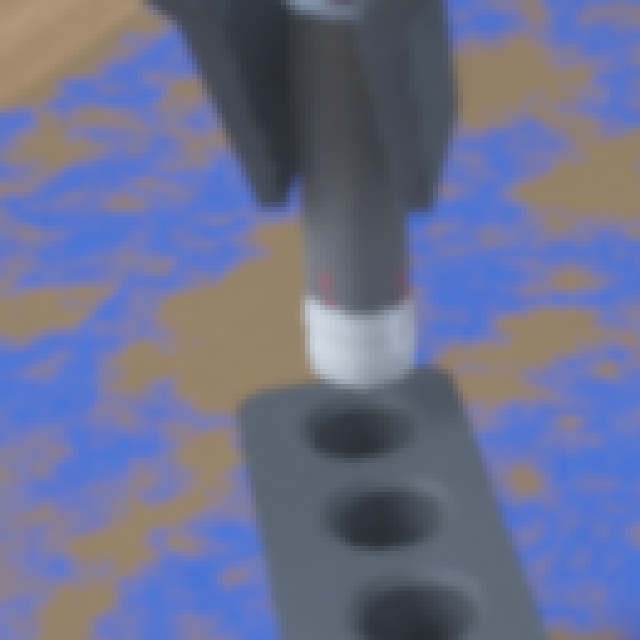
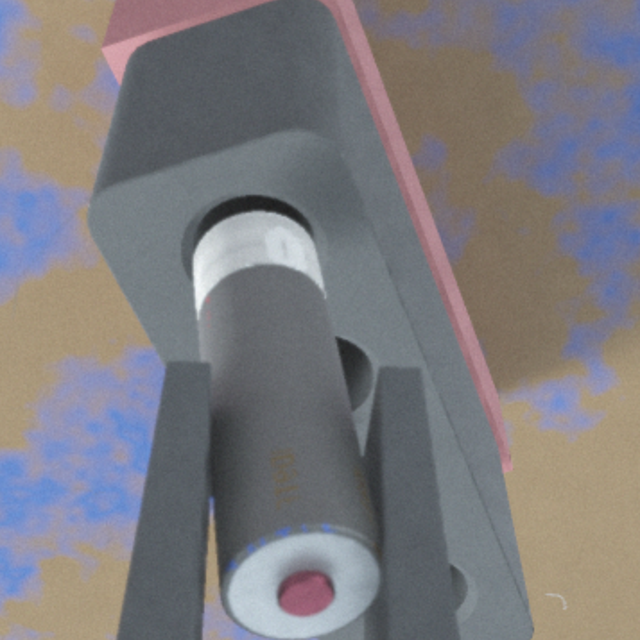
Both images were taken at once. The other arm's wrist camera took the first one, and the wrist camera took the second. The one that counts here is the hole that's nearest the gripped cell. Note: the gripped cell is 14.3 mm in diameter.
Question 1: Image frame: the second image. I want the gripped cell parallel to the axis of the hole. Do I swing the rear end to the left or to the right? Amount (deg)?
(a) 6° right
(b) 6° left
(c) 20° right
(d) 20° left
b
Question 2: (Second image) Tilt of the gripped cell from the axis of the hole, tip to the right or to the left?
left
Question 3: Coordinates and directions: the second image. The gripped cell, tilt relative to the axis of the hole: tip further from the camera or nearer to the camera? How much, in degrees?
0°
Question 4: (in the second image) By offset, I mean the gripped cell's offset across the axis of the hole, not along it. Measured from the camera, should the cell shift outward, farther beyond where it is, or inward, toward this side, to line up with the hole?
Outward
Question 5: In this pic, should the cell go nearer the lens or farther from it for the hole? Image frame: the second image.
Farther
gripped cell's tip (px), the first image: x=362, y=360
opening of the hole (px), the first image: x=363, y=424
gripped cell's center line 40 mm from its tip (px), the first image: x=346, y=77
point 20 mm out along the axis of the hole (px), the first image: x=340, y=295
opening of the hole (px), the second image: x=255, y=253
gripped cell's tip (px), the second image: x=255, y=261
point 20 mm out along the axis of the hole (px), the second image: x=250, y=351
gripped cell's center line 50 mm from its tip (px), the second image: x=305, y=587
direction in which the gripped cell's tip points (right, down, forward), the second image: [-0.21, -0.55, 0.81]
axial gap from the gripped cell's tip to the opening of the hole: 8.0 mm
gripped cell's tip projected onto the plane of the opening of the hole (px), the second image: x=257, y=225
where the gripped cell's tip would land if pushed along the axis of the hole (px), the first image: x=371, y=409
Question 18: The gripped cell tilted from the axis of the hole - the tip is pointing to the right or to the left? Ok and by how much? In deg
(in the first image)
left, 6°
